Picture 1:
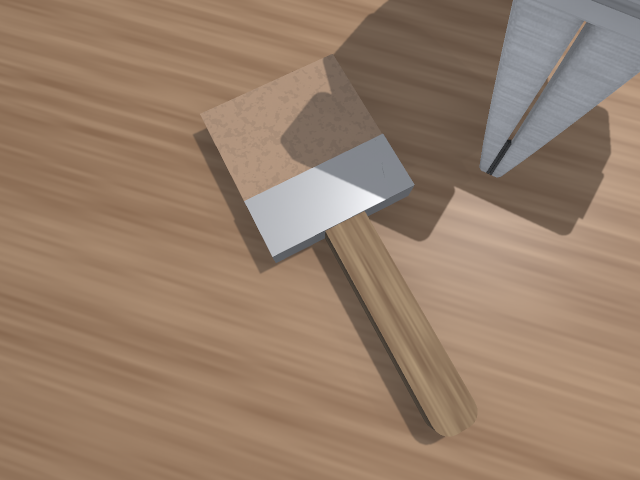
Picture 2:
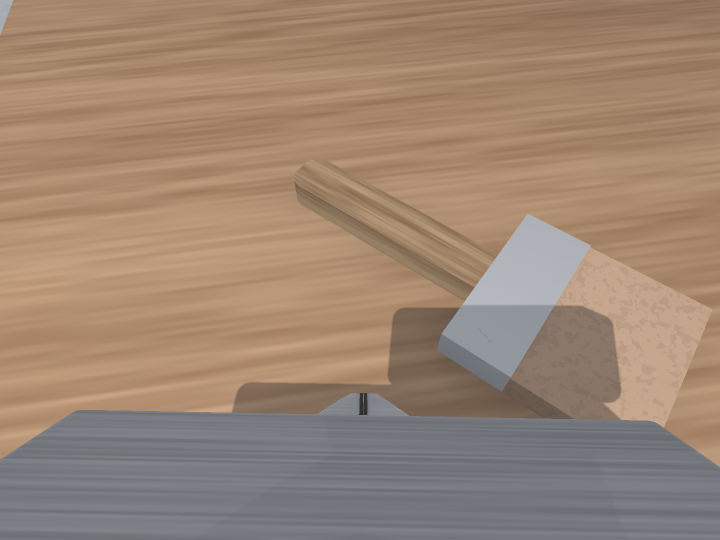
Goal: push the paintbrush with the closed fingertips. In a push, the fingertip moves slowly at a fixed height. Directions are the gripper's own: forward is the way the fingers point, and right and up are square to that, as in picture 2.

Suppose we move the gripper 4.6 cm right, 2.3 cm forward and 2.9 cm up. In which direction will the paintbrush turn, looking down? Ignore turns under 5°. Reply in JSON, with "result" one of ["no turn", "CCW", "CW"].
{"result": "no turn"}
